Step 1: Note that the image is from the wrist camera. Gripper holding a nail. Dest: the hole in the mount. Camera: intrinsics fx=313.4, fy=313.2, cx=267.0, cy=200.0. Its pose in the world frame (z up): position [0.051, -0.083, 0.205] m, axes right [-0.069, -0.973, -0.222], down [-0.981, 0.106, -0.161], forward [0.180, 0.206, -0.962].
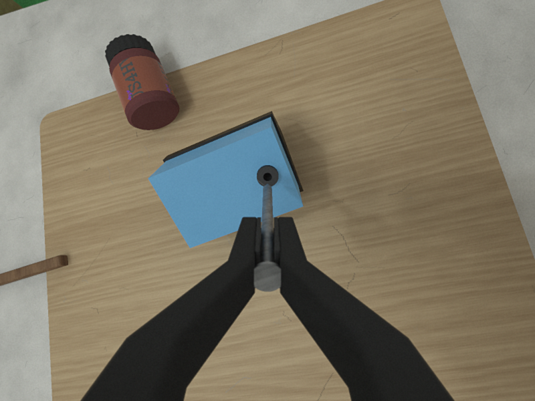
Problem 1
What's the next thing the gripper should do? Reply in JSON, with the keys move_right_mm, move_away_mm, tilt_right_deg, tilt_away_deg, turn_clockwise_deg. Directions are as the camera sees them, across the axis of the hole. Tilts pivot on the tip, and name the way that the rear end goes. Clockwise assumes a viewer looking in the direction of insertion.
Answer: {"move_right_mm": 0.0, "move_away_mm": 0.1, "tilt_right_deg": 0, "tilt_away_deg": 0, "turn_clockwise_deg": 0}

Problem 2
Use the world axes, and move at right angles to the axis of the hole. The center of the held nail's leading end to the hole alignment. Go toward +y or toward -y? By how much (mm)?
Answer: 0.0 mm

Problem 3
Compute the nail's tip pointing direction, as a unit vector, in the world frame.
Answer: [0.56, 0.15, -0.82]

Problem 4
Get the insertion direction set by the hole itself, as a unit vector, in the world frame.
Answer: [0.56, 0.15, -0.82]

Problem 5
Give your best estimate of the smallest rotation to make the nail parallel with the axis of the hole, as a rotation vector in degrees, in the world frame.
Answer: [0, 0, 0]
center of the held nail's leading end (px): (267, 184)
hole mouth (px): (267, 176)
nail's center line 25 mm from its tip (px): (267, 206)
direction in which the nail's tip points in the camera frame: [0.00, -0.40, 0.92]
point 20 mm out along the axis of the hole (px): (267, 191)
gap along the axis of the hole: 10.7 mm
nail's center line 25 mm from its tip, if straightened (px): (267, 206)
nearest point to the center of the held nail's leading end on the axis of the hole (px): (267, 184)
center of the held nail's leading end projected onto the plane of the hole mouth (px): (267, 176)
